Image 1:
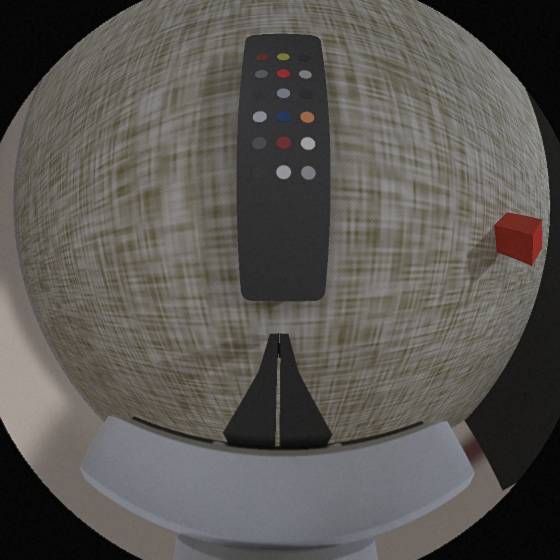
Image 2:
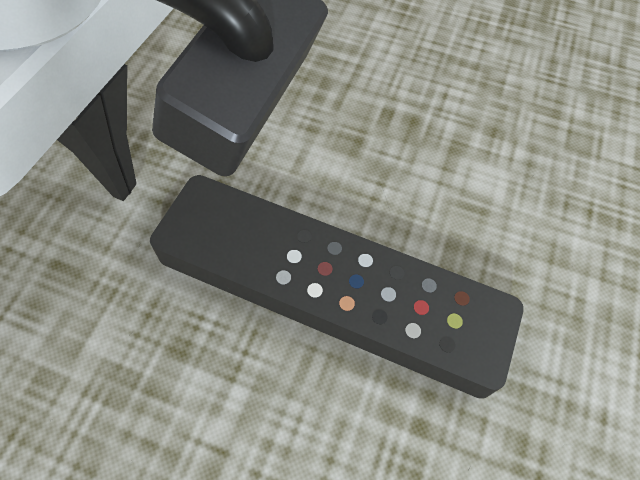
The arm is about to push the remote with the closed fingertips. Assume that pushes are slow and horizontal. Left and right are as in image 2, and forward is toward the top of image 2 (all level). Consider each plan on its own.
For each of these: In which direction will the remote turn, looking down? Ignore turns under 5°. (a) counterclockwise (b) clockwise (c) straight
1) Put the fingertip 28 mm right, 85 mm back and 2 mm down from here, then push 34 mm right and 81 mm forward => b
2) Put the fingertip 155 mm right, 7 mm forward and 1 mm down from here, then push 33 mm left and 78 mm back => b
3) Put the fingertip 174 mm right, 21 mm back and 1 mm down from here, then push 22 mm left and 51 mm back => b
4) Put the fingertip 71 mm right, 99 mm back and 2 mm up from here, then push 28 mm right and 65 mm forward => b
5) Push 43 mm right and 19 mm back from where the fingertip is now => c
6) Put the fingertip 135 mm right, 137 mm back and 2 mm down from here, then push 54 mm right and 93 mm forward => a
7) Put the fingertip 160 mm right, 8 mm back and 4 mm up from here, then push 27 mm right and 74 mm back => b
